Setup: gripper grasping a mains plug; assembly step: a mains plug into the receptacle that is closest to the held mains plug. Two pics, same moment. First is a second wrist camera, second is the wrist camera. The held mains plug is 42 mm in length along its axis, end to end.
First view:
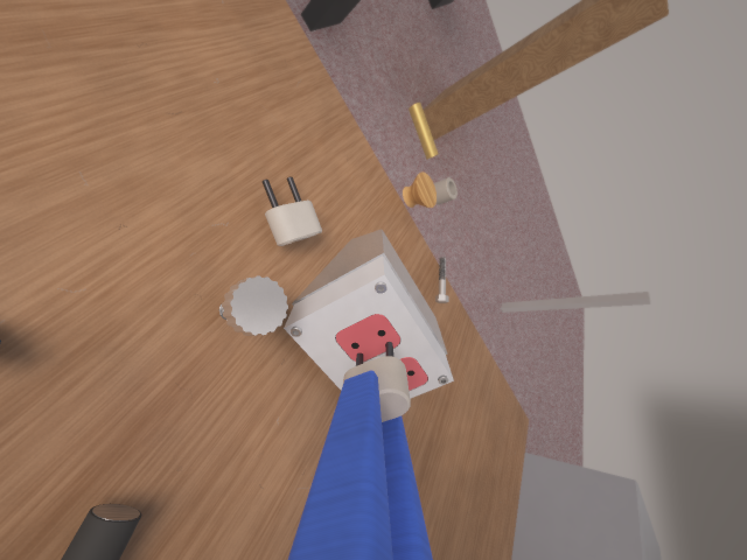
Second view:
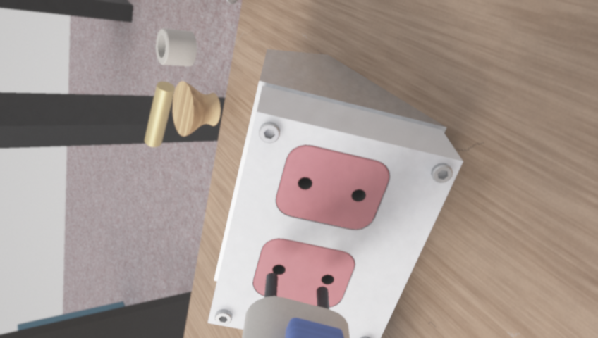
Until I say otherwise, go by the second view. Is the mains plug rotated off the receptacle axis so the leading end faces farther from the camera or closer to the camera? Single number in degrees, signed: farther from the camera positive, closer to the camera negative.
0.0
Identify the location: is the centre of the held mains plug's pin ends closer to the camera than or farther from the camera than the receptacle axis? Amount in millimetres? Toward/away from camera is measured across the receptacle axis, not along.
Closer, 3.1 mm
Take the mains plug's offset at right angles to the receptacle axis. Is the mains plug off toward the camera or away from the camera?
toward the camera
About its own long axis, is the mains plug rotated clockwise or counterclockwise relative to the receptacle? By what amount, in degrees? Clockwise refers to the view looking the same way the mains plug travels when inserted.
Clockwise, 4.8 degrees
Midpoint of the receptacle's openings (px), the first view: (368, 339)
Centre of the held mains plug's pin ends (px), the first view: (374, 349)
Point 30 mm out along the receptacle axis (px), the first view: (367, 376)
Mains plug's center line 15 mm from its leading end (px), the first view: (374, 368)
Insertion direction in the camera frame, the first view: [0.00, -0.46, 0.89]
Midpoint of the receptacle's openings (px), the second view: (303, 274)
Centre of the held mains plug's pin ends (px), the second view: (297, 283)
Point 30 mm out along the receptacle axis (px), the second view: (304, 336)
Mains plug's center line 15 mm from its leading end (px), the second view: (297, 313)
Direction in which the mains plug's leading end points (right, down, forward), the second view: [0.00, -0.46, 0.89]
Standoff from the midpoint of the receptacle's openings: 8.3 mm
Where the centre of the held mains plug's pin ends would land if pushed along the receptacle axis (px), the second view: (297, 268)
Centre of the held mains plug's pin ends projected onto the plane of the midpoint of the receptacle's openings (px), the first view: (374, 340)
